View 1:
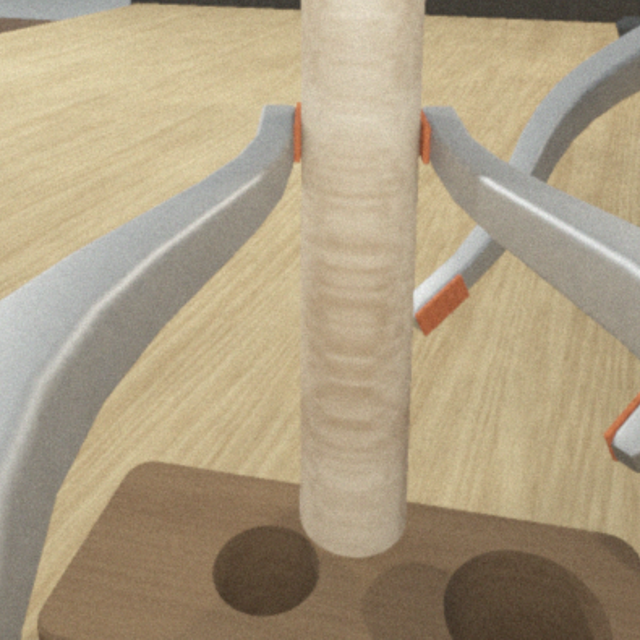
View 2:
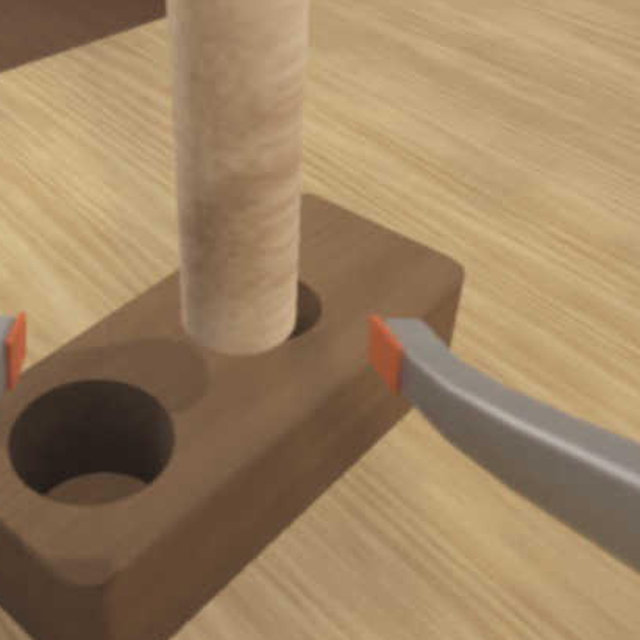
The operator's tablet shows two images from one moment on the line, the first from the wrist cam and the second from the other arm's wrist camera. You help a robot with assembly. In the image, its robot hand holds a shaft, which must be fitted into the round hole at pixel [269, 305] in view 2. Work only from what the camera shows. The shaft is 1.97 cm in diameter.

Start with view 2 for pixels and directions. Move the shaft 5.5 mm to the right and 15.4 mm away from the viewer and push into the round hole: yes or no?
Yes. It's already straight, so go ahead.
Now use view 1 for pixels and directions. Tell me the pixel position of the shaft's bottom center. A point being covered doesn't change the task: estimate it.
(352, 512)
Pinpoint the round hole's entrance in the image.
(266, 567)
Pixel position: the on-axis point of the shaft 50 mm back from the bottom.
(357, 265)
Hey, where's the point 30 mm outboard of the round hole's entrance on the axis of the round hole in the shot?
(261, 425)
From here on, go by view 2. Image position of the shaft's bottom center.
(238, 315)
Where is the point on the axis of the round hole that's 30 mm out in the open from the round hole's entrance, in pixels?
(276, 174)
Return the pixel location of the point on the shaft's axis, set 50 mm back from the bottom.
(237, 56)
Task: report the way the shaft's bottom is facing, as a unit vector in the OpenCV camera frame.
[0.07, 0.79, 0.61]
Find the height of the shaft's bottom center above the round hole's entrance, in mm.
10.3 mm
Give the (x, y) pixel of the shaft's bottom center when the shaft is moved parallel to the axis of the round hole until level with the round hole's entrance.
(237, 358)
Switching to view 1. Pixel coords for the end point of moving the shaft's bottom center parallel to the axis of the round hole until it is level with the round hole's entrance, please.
(353, 560)
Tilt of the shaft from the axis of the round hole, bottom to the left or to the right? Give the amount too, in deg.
left, 1 deg
